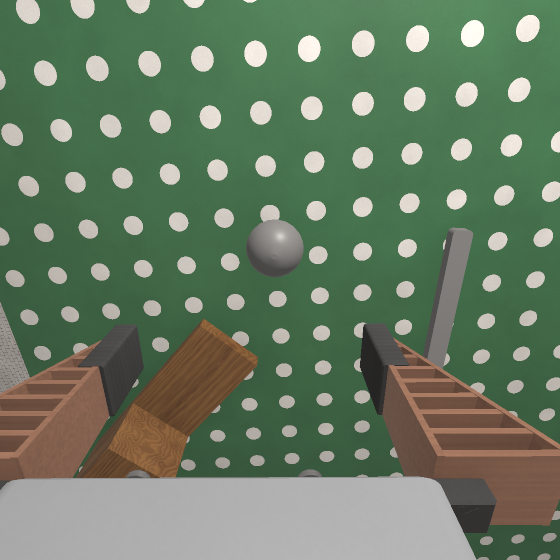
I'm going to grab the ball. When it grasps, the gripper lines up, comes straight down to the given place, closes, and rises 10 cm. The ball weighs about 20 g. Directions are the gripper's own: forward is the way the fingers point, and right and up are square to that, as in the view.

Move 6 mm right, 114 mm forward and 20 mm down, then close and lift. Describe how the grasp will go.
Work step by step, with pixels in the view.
Open fingertips: [212, 286] and [331, 285]
Their height above the table: 24 mm
Way in: clear.
The fingers overlap it by 4 mm from their tips.
They only catch its edge, so the first finger pushes it aside.
Answer: A finger catches its edge, and pushes it aside.

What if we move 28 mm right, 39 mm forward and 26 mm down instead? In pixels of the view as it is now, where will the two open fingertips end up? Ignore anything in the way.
[230, 351] and [395, 350]

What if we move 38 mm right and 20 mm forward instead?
[244, 322] and [438, 321]
